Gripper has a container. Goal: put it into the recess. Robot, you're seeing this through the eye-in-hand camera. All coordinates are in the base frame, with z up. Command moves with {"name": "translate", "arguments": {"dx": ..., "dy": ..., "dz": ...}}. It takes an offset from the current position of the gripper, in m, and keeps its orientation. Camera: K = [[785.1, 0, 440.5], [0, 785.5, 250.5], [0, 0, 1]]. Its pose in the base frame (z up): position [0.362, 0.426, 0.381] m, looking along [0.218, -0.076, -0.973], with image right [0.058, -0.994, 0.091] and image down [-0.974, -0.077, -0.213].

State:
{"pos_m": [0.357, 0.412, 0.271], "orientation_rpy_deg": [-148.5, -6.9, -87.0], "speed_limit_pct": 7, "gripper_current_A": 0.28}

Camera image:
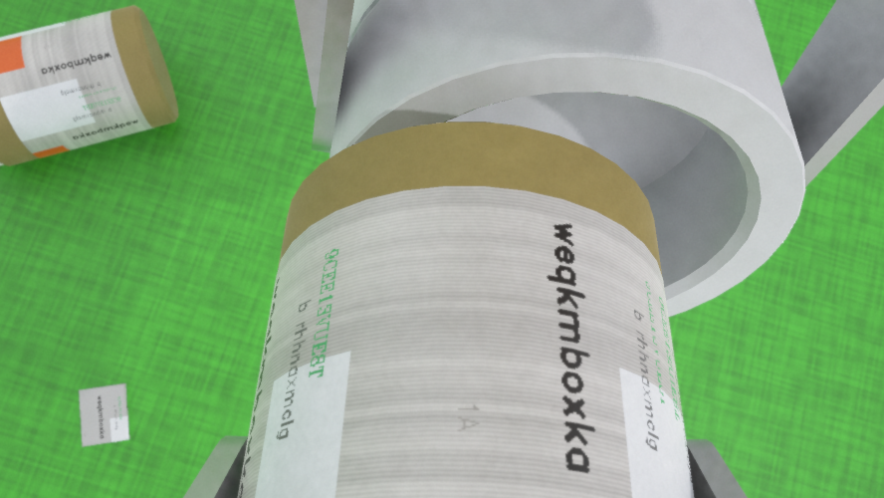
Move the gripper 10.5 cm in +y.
{"name": "translate", "arguments": {"dx": 0.000, "dy": 0.105, "dz": 0.000}}
